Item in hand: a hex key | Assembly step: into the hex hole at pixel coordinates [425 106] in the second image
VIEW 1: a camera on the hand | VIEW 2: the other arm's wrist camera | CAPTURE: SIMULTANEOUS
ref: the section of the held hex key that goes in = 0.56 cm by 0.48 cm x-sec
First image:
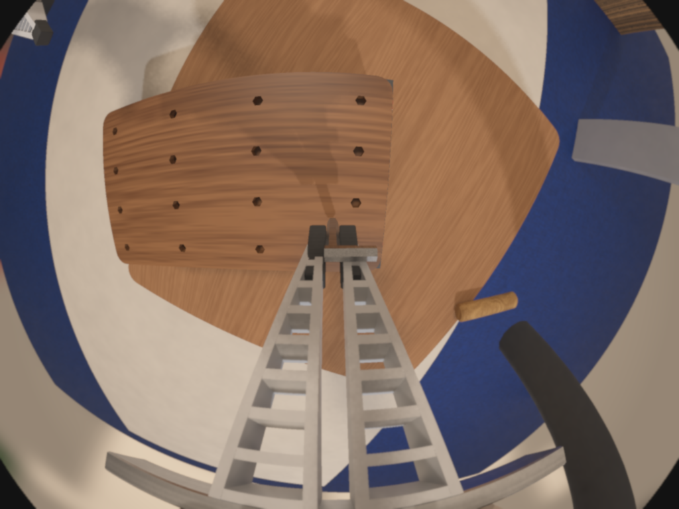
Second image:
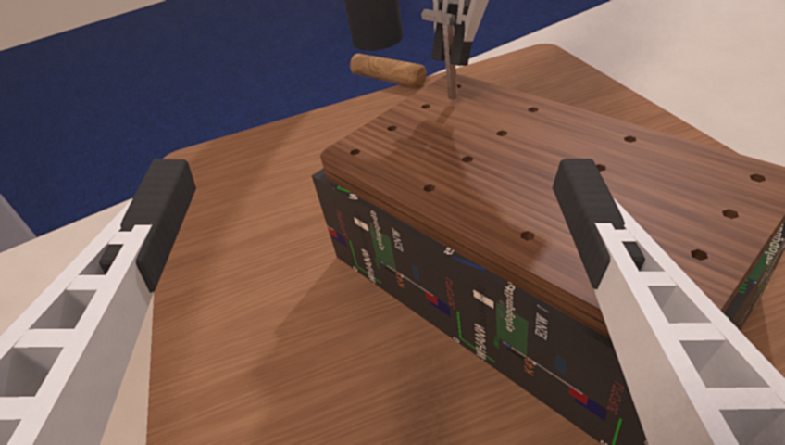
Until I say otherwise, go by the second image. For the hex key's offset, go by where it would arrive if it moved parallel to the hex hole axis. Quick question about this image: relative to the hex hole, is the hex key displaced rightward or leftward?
It's displaced rightward.
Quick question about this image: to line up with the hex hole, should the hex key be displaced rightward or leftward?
It should be displaced leftward.
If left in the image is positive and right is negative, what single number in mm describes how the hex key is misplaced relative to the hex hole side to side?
-15 mm
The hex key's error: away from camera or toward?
Toward the camera.
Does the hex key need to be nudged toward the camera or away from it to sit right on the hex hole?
Away from it
